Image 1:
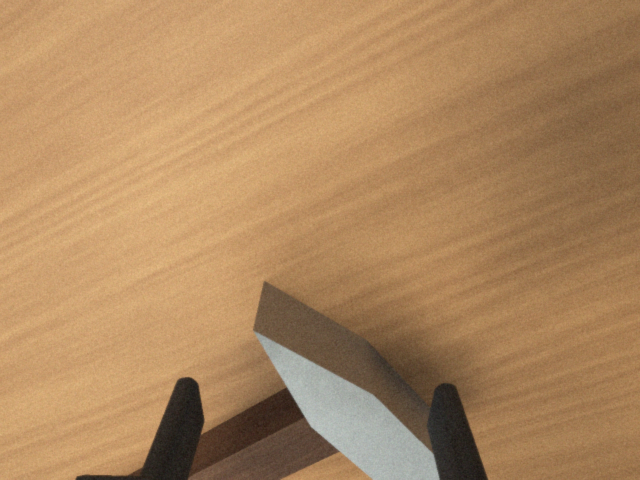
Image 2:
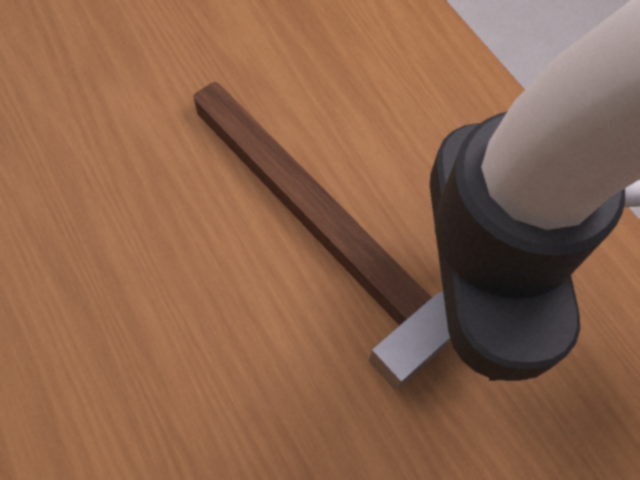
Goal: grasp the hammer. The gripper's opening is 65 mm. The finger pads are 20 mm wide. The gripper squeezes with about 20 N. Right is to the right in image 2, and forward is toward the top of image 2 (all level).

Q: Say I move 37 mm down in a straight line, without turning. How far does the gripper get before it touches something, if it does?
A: About 30 mm
